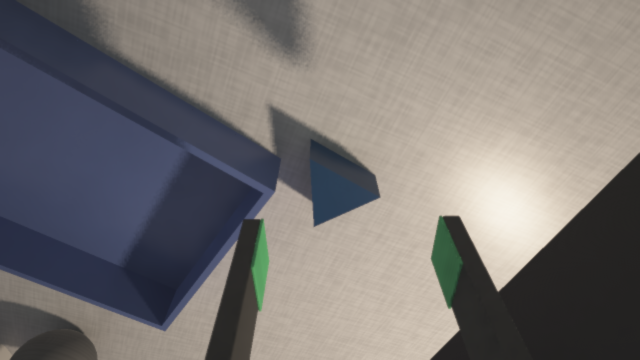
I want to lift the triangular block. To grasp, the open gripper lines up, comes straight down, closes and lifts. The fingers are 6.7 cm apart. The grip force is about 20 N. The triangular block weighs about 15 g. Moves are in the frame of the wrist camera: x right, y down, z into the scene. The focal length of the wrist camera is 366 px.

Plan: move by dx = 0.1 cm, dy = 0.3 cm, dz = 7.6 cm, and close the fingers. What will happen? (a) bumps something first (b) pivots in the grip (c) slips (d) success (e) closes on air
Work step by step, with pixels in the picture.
Open fingertips: [286, 224] and [396, 222]
Their height above the table: 0.3 cm
Way in: clear.
Between the pads: nothing. They close 0.2 cm to the side of it.
Answer: e
